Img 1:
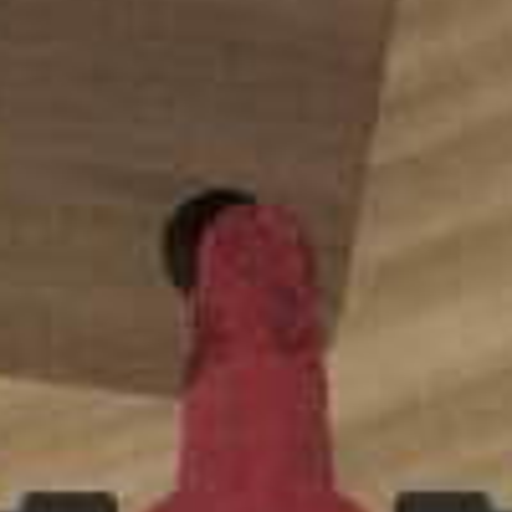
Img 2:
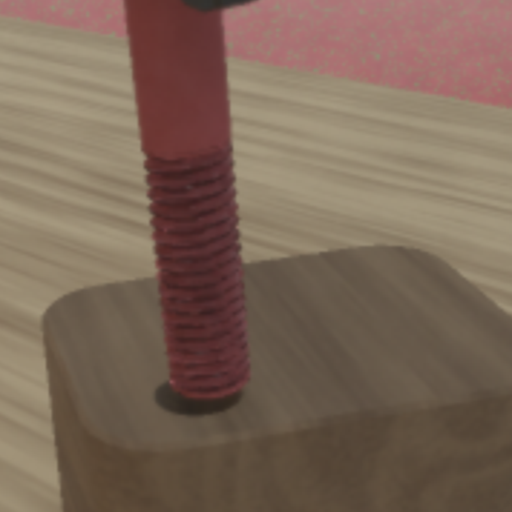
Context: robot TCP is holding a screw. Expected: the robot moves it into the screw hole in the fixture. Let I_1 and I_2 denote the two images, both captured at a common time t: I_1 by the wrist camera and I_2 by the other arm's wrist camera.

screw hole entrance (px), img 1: (224, 250)
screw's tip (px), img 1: (255, 255)
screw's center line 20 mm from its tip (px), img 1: (255, 340)
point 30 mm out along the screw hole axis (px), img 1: (221, 361)
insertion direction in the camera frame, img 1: [-0.01, -0.29, 0.96]
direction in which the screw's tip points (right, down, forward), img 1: [0.00, -0.35, 0.94]
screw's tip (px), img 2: (210, 380)
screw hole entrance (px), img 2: (197, 394)
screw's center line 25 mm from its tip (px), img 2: (193, 212)
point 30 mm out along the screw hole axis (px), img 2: (191, 194)
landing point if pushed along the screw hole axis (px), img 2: (211, 402)
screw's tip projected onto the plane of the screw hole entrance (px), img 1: (255, 243)

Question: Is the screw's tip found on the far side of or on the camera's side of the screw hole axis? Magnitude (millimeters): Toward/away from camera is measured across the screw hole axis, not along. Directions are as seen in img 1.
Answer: 0.6 mm to the camera's side

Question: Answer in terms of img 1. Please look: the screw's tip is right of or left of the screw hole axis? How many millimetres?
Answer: 3.3 mm right

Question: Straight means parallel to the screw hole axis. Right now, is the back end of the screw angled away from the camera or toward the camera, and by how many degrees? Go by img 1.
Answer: Away from the camera, 4 degrees

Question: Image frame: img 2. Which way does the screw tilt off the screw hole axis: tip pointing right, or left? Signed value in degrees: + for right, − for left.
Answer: 4

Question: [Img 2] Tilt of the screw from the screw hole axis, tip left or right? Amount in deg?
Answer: 4° right
